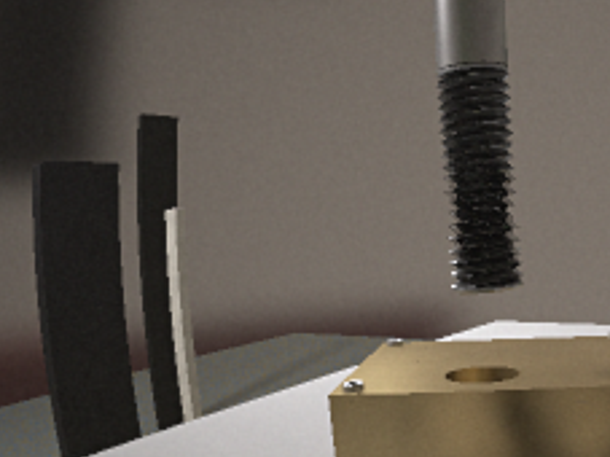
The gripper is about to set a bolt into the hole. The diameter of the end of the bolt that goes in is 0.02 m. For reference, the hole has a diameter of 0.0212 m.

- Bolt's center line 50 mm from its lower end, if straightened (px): (485,105)
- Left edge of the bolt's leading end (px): (455,292)
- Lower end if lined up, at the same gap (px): (479,289)
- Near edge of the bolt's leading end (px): (488,292)
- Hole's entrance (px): (482,374)
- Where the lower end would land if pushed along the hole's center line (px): (491,373)

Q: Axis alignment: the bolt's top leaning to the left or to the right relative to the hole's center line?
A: Left

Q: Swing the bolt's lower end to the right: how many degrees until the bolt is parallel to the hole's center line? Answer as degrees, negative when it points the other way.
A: -4
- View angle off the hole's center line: 77 degrees

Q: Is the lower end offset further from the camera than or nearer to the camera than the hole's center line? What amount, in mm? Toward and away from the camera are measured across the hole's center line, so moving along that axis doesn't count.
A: Hard to tell from this view: probably between 8.0 mm nearer and 7.0 mm further. I'd look again from closer, or from another side.
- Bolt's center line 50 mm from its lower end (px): (474,105)
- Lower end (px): (488,288)
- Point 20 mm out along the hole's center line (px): (479,302)
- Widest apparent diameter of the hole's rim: 76 px
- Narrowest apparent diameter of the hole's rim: 17 px
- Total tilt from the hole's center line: 4 degrees
